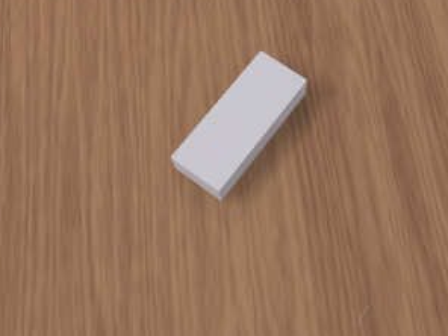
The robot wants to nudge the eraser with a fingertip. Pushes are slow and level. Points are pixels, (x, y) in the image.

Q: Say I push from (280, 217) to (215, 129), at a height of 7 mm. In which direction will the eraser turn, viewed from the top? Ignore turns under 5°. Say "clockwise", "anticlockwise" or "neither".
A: clockwise
